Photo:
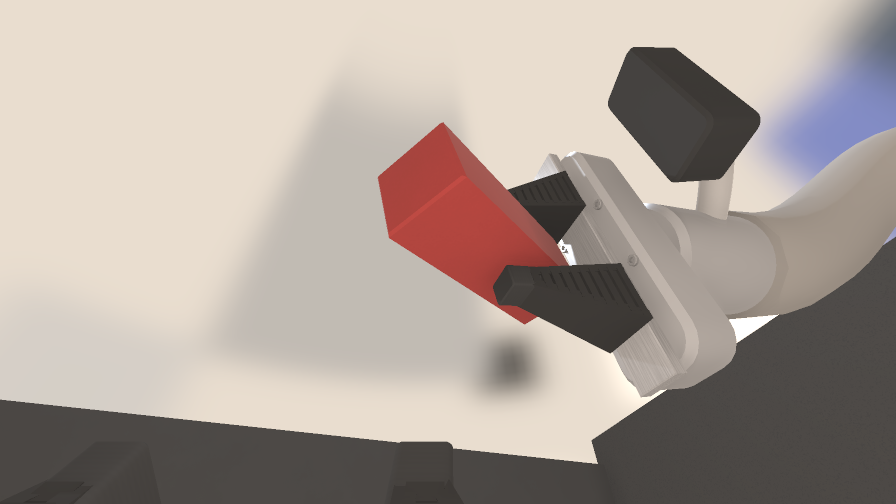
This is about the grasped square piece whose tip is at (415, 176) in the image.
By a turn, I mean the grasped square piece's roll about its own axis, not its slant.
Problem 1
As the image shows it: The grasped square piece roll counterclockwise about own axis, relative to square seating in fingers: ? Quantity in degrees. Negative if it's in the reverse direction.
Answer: 3.5
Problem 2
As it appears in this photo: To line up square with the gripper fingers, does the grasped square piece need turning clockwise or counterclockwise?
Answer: Clockwise
